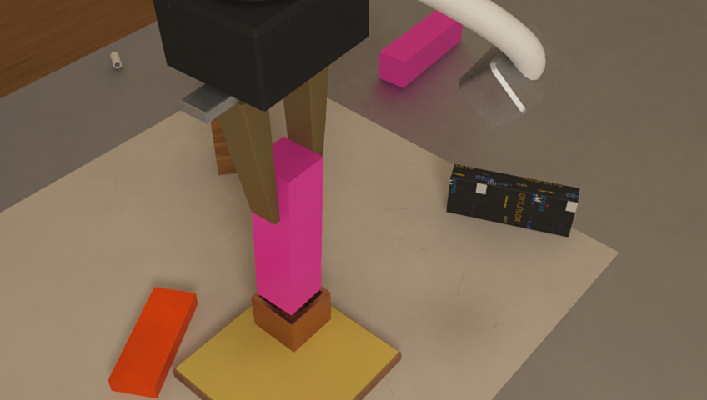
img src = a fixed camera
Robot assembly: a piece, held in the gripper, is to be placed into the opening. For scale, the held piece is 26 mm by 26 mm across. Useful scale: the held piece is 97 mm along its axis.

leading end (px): (289, 290)
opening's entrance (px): (290, 294)
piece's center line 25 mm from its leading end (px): (288, 260)
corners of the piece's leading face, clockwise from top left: (257, 292), (287, 267), (321, 288), (291, 315)
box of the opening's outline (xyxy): [259, 270, 322, 319]
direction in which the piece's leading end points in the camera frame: [-0.04, 0.74, 0.67]
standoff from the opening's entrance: 7.7 mm
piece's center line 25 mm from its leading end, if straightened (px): (286, 261)
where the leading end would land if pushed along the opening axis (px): (289, 299)
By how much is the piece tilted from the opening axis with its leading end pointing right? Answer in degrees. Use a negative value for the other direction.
-2.2
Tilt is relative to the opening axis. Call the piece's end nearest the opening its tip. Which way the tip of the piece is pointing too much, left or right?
It points too much to the left.
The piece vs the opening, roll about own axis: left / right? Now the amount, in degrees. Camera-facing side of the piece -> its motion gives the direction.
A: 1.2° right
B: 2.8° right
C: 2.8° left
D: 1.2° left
B
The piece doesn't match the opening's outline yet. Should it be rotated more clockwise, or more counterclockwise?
It should be rotated more clockwise.
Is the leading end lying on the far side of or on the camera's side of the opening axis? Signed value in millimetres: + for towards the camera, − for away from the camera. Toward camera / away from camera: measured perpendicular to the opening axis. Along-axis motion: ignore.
3.8
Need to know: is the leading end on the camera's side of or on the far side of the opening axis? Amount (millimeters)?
3.8 mm to the camera's side
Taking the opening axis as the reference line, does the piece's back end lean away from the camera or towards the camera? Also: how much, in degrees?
0.8° away
